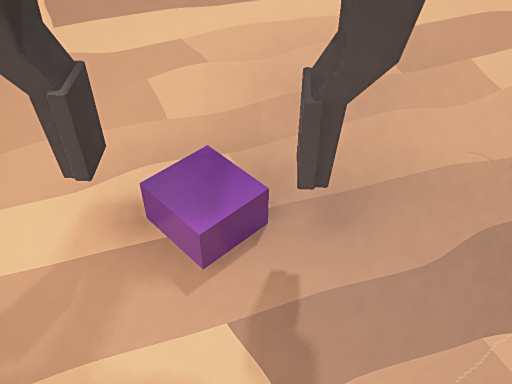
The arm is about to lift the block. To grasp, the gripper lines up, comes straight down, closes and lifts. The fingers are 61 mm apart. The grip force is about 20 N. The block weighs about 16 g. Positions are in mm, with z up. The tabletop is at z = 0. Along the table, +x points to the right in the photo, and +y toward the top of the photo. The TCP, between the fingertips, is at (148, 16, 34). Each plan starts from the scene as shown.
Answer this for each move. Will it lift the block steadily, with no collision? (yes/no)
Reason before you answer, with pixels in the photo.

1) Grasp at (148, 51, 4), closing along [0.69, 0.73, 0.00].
Open fingertips: (149, 204) and (262, 131)
Their height above the table: 4 mm
Way in: a finger hits the block at (156, 189).
Answer: no

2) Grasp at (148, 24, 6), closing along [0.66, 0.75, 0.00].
Open fingertips: (139, 262) and (262, 169)
Their height above the table: 6 mm
Way in: clear.
The fingers overlap it by 12 mm from their tips.
Width at the pads: 31 mm
Once gripped, the pads press on it head-on.
Weight: about 16 g
Center of mass: (205, 203), 1 mm horizontally from the middle of where it's gripped
The pads can hold that.
Answer: yes
